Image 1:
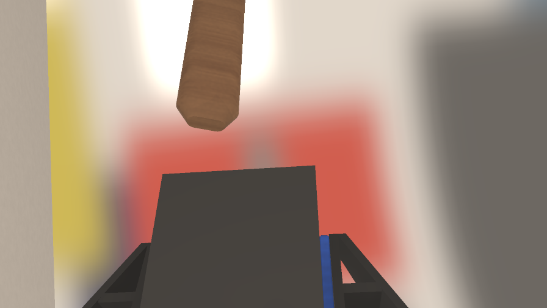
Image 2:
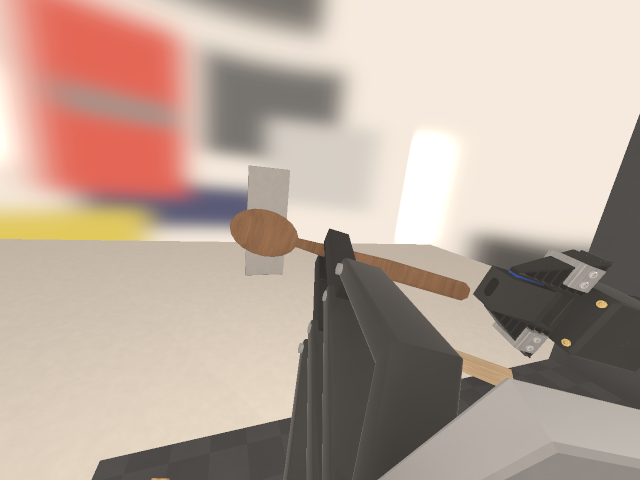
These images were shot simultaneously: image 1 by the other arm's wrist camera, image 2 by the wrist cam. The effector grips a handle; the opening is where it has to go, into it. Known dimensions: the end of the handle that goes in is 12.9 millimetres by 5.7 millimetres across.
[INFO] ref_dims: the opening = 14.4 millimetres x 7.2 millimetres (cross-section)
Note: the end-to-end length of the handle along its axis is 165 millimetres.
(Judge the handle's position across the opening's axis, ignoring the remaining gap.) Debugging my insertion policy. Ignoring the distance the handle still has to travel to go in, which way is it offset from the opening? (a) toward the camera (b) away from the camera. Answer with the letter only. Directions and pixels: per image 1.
a

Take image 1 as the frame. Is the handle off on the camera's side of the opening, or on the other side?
the camera's side

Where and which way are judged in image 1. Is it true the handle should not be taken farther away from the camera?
No

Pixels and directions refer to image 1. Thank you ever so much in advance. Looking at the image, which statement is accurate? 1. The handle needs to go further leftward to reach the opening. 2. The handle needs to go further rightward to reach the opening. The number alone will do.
2

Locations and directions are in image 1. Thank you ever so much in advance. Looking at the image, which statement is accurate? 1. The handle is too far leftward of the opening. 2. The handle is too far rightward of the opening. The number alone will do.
1
